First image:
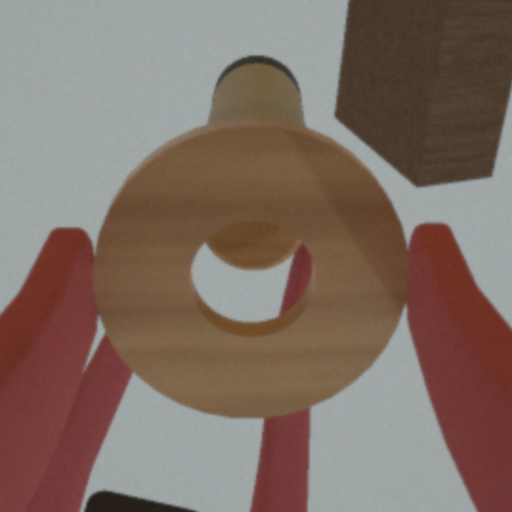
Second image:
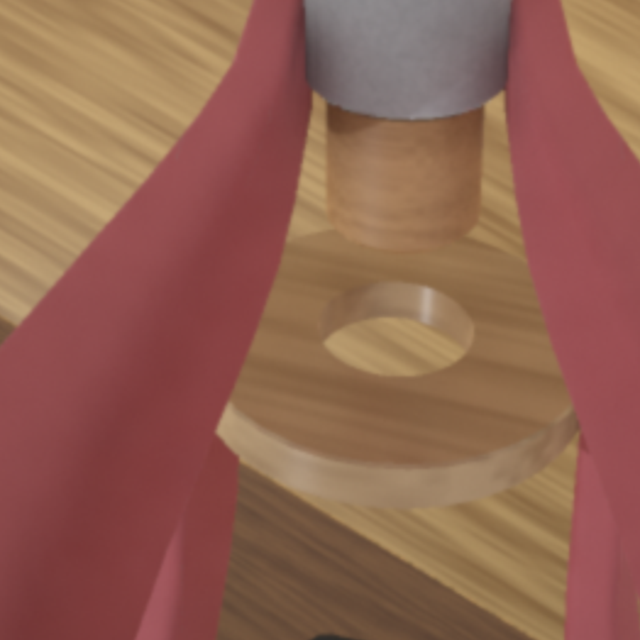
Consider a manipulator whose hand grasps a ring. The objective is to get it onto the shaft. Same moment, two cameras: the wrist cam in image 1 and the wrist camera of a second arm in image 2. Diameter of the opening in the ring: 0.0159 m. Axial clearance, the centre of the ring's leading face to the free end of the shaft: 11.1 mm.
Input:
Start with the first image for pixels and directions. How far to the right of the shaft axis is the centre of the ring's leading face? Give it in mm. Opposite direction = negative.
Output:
0
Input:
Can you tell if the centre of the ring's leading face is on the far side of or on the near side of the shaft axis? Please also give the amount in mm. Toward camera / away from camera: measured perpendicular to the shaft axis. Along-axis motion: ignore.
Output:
far side, 2 mm
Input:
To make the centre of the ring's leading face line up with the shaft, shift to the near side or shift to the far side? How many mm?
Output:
near side, 2 mm
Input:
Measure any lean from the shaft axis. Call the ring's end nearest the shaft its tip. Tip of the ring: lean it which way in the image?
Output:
Right
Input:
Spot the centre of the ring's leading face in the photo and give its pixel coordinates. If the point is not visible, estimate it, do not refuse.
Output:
(252, 267)
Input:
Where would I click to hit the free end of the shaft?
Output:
(253, 223)
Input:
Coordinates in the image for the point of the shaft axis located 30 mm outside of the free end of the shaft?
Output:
(251, 312)
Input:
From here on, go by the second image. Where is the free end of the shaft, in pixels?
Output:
(403, 218)
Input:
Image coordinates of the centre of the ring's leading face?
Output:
(396, 326)
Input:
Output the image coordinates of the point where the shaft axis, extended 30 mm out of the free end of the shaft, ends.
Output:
(397, 465)
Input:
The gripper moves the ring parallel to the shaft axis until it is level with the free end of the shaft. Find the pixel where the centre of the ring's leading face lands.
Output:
(398, 229)
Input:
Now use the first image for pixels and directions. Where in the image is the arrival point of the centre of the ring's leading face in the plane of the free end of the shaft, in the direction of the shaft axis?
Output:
(252, 237)
